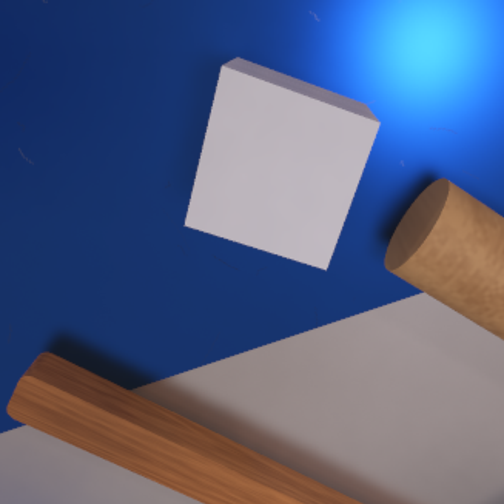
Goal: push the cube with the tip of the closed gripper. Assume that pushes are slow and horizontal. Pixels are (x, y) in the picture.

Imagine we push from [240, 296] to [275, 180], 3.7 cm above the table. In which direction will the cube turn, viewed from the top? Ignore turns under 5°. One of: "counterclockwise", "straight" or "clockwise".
straight

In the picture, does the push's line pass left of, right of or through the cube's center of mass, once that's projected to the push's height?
Through it

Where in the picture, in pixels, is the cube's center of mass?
[280, 160]
